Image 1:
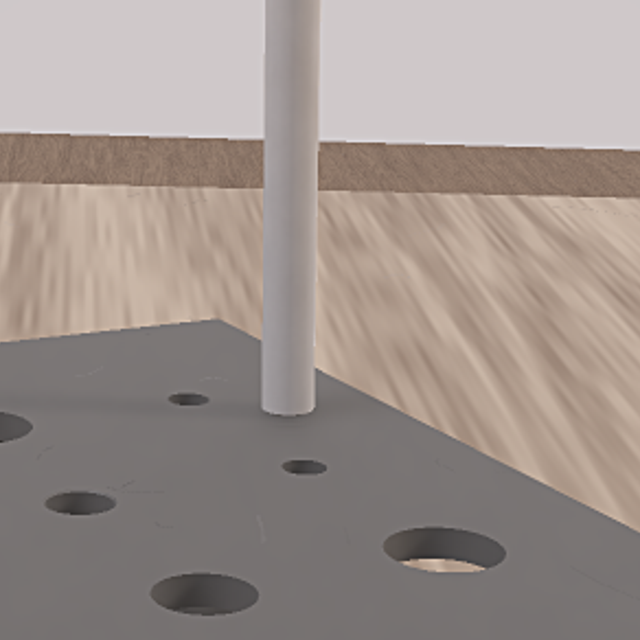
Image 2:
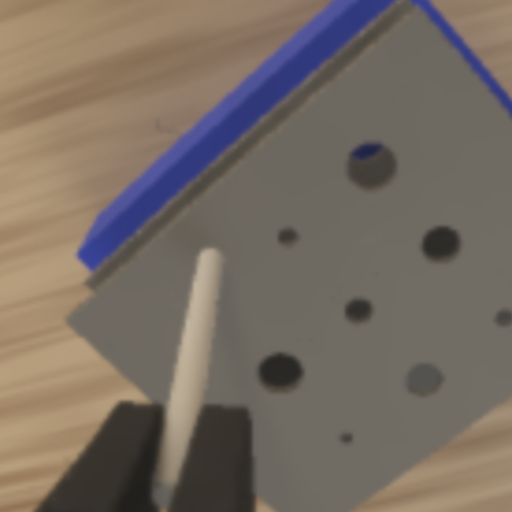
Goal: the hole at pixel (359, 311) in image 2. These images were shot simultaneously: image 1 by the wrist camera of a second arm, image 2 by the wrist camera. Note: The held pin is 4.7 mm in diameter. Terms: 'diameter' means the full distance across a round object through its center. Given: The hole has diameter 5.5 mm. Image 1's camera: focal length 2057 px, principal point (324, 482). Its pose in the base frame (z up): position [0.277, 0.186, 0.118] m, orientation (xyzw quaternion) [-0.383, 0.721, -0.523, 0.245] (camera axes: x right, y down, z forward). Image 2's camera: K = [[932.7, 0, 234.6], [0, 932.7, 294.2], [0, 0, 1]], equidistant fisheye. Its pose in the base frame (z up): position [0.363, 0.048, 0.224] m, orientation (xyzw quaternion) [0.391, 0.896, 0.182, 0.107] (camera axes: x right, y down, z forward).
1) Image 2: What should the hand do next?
Shift the held pin 2.8 cm to the right and 1.1 cm away from the viewer. Then push it straight in.
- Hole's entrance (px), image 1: (79, 502)
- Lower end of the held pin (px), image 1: (287, 409)
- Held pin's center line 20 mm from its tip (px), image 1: (290, 188)
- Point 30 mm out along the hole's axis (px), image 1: (83, 116)
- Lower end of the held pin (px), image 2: (211, 259)
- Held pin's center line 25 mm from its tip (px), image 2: (200, 321)
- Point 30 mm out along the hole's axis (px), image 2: (371, 389)
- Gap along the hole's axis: 0.0 cm
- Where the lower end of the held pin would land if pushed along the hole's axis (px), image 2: (211, 259)
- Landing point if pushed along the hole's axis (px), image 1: (287, 412)
